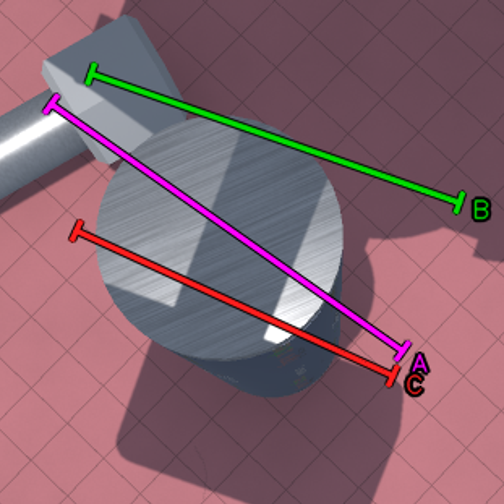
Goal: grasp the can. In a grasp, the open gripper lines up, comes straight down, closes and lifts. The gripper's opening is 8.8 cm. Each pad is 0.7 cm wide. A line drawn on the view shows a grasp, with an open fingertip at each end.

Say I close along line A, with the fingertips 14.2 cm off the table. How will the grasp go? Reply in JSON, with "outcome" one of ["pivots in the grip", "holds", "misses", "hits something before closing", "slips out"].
{"outcome": "misses"}
